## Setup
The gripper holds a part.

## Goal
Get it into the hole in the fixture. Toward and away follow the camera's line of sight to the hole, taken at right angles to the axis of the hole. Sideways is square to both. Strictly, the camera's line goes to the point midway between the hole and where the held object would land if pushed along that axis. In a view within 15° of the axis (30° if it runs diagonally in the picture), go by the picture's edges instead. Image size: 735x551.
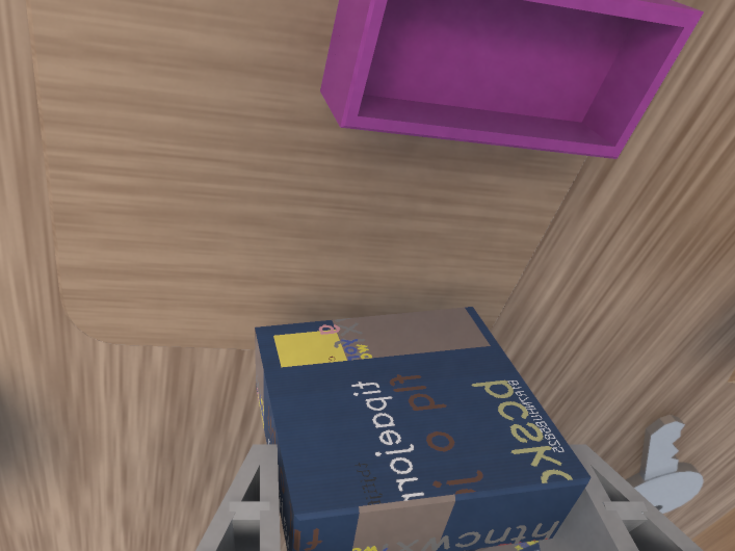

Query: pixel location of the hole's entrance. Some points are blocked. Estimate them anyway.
x=517, y=72
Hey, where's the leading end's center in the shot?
x=360, y=346
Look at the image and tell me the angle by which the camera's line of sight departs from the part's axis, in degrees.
43.6°
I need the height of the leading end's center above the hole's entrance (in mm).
1.6 mm
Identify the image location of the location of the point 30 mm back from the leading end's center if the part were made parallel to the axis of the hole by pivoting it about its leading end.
x=416, y=502
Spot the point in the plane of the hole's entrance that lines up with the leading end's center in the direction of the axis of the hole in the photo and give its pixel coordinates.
x=357, y=340
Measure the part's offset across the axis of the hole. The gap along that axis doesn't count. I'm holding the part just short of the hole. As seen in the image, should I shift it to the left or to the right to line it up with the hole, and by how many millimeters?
To the right, 35.5 mm
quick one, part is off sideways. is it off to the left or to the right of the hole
to the left
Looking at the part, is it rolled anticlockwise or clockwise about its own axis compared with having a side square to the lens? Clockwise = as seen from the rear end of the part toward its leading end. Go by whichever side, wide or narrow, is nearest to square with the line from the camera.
Clockwise
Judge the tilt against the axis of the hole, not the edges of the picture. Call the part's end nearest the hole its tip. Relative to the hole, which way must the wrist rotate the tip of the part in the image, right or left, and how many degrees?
Right, 1.9 degrees
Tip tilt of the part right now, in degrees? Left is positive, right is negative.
+1.9°
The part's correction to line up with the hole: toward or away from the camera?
Toward
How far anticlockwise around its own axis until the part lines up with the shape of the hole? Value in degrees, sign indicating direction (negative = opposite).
-9.1
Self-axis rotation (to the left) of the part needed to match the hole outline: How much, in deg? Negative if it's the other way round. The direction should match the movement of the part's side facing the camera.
-9.1
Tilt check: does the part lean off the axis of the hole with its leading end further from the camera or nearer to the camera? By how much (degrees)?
Further, 0.3°
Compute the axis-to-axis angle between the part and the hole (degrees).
1.9°
